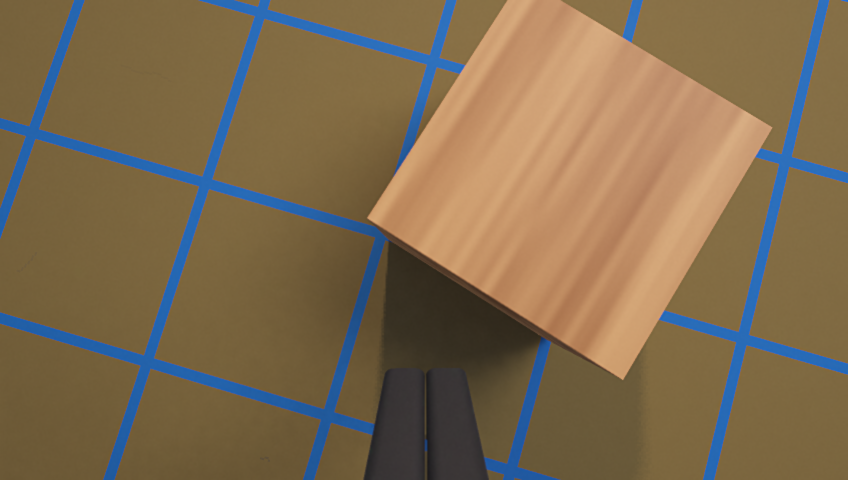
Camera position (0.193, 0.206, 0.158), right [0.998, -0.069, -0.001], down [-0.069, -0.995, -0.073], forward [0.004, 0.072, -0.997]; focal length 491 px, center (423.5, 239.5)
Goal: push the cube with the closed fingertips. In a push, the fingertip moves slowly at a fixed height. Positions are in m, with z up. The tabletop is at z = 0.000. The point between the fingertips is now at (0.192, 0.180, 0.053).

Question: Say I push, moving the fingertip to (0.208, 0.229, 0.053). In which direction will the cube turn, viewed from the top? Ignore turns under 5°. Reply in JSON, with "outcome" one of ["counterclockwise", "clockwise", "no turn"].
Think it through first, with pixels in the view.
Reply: The push goes from (425, 400) to (483, 165).
In the view, it goes mostly up.
The center of mass is at (537, 196). Projected to the push's height, it's at (561, 179).
The push's line passes left of the center of mass.
Pushing up, left of the center of mass, turns it clockwise.
Answer: {"outcome": "clockwise"}
